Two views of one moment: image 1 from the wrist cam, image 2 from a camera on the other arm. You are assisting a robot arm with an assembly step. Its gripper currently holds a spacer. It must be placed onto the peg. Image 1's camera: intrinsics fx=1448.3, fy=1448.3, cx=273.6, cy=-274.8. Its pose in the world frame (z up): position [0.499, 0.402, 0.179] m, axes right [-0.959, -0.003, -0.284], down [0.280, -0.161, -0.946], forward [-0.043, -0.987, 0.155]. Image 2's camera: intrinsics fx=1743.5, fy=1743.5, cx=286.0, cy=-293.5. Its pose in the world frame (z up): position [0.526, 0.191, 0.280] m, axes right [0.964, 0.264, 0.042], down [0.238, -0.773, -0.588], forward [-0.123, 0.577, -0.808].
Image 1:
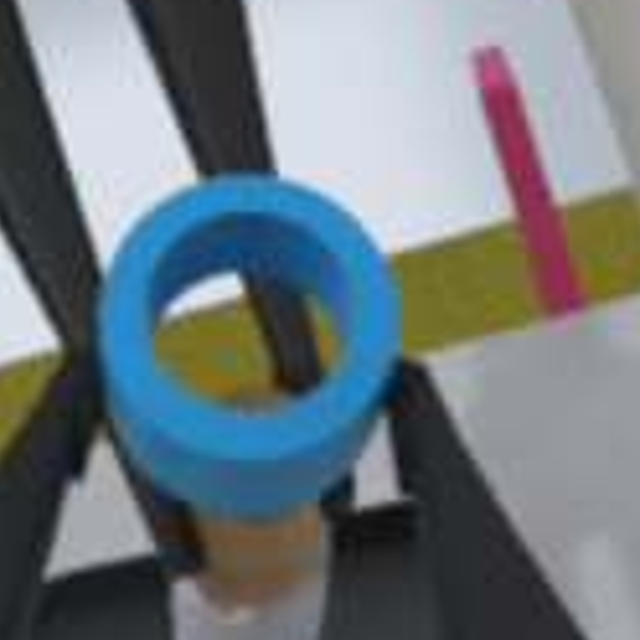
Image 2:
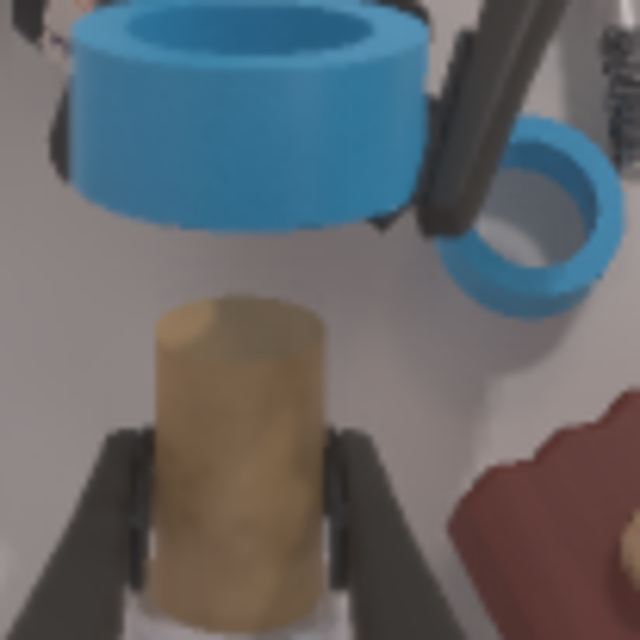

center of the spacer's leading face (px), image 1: (246,366)
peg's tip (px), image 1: (256,452)
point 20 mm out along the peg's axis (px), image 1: (262,362)
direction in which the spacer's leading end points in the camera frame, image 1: [-0.04, 0.76, 0.64]
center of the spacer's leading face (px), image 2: (248,175)
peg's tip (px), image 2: (240,328)
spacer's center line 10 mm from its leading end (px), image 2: (249,55)
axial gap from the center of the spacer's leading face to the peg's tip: 14.0 mm
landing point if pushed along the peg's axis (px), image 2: (246,342)
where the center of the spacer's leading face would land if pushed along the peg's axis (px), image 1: (243,427)

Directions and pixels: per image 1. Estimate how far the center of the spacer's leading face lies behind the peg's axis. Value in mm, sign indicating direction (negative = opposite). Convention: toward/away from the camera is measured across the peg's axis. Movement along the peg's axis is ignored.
2.5

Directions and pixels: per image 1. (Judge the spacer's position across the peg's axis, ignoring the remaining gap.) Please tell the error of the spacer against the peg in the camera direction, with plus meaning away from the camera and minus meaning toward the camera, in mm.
+2.5 mm

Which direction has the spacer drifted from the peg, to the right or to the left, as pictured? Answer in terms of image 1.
It has drifted to the left.

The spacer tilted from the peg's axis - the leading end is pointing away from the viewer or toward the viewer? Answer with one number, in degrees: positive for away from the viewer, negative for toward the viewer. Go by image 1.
0
